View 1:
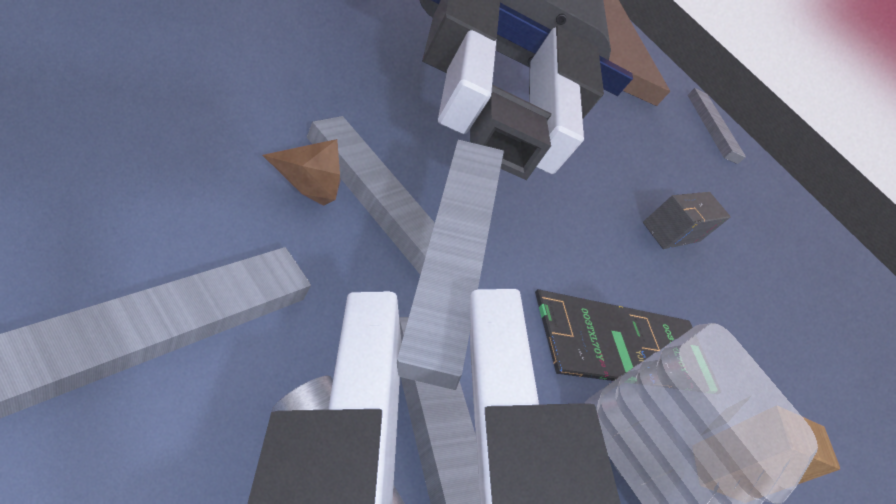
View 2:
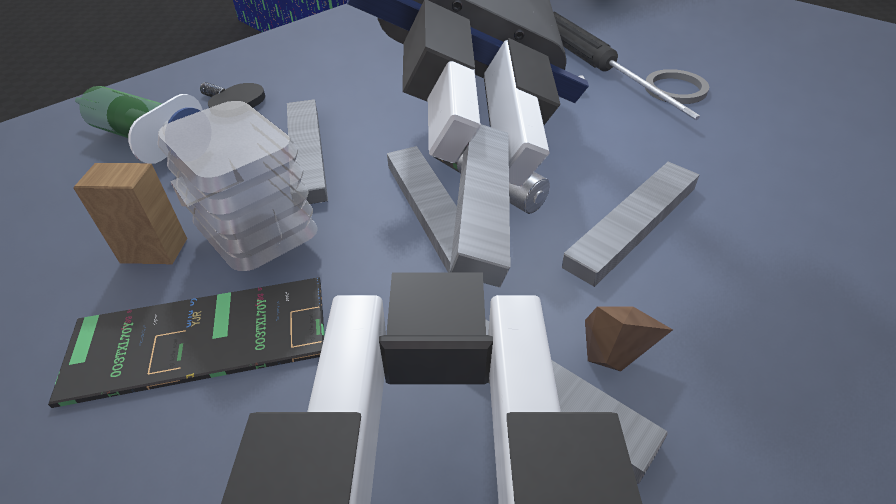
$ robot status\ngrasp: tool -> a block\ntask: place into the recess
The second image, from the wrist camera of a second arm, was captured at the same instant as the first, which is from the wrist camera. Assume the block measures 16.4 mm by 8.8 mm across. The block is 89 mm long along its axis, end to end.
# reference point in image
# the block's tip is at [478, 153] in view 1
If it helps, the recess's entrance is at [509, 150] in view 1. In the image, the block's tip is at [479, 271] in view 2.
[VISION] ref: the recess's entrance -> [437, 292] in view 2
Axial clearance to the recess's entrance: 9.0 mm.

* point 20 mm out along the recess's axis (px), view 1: [512, 182]
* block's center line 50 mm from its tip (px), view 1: [454, 259]
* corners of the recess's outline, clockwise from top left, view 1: [495, 130], [537, 149], [523, 169], [482, 151]
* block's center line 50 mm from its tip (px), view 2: [483, 183]
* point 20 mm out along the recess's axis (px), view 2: [438, 241]
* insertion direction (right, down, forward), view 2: [0.00, 0.74, -0.67]
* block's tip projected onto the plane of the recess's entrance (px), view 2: [480, 295]
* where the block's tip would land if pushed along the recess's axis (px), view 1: [478, 140]
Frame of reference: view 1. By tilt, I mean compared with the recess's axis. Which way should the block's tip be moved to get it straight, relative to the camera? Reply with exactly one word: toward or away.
away
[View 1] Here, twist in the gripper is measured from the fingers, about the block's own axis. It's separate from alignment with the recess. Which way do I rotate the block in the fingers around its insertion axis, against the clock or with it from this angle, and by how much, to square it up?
Against the clock, 9°
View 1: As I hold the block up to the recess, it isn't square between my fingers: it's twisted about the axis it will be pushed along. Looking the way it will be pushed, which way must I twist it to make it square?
Counterclockwise
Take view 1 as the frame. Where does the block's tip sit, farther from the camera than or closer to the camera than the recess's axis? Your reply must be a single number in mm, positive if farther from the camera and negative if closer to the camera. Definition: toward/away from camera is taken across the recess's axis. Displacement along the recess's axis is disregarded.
-5.1
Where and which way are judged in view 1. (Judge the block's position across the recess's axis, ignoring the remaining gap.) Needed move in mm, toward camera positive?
-5.1 mm
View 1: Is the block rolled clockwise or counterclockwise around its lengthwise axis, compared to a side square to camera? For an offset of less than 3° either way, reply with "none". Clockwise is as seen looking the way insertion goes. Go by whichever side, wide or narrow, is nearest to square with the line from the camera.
none
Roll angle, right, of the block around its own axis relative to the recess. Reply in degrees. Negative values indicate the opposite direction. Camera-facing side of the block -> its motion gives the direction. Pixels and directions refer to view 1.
-16
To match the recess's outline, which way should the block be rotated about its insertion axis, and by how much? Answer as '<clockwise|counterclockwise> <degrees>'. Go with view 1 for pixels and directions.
clockwise 16
